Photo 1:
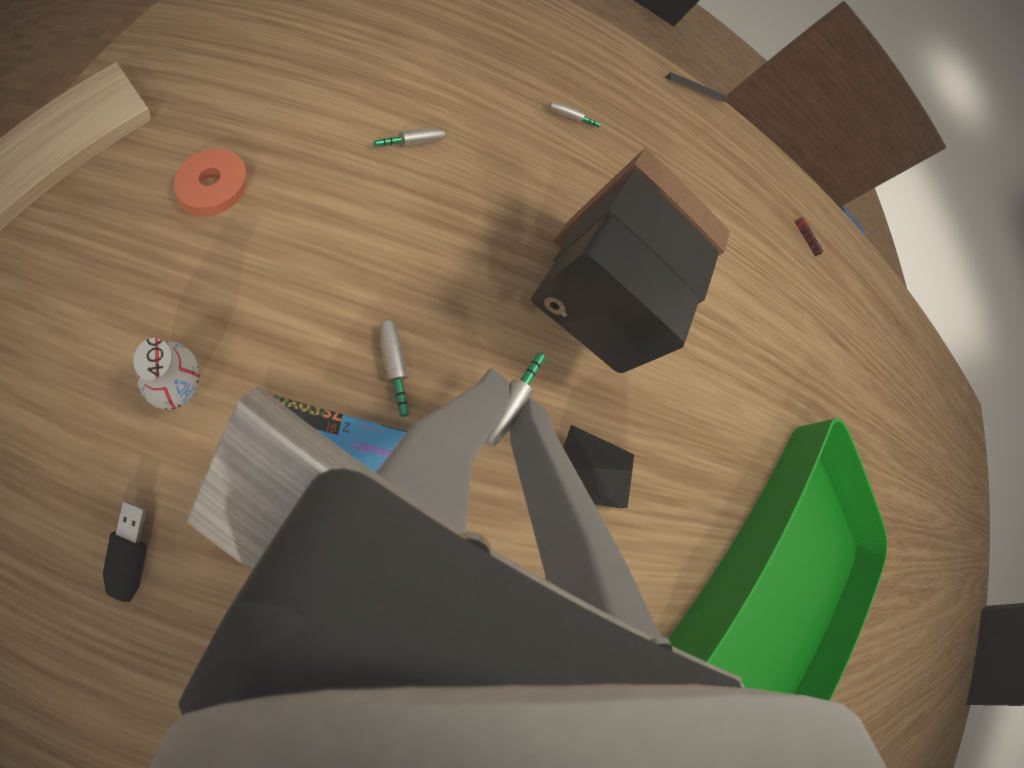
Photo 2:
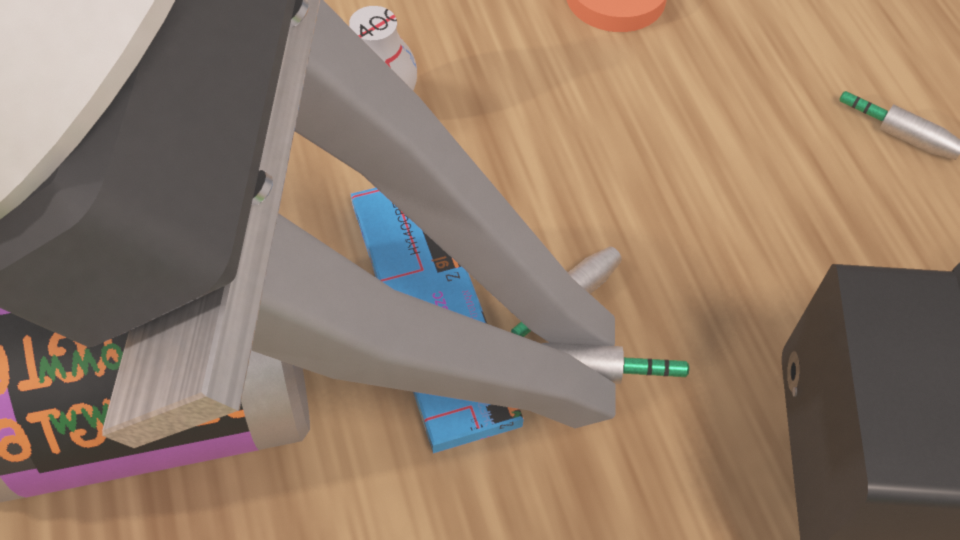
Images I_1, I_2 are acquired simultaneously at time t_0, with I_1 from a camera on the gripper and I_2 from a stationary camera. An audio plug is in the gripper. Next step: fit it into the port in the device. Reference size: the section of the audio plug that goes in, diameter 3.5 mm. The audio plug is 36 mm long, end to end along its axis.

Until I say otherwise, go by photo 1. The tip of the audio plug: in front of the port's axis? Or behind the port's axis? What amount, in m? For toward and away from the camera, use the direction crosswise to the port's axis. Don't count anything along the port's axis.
In front, 0.004 m

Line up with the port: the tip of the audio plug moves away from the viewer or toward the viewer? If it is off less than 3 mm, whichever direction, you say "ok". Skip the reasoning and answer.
Away

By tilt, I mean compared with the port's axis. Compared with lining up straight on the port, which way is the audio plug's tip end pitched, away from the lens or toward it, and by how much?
Toward the lens, 2°

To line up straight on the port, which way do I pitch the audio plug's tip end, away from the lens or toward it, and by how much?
Away from the lens, 2°

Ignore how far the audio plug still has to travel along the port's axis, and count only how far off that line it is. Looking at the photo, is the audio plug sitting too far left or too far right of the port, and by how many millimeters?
Too far right, 5 mm

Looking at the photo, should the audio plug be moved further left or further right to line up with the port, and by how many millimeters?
Further left, 5 mm
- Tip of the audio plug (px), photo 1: [541, 355]
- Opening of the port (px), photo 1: [554, 305]
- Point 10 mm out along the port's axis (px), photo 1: [543, 324]
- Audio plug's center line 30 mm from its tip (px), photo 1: [497, 426]
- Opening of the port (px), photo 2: [793, 371]
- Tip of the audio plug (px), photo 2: [688, 369]
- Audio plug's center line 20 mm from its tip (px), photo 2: [592, 363]
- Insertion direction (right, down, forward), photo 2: [1.00, 0.06, -0.02]
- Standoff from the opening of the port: 0.024 m
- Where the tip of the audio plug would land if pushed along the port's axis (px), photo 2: [802, 376]
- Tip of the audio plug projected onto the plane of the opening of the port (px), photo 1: [569, 307]

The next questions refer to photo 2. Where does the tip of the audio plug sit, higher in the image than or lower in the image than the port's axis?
Lower

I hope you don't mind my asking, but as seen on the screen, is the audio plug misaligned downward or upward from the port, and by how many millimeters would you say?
Downward, 1 mm
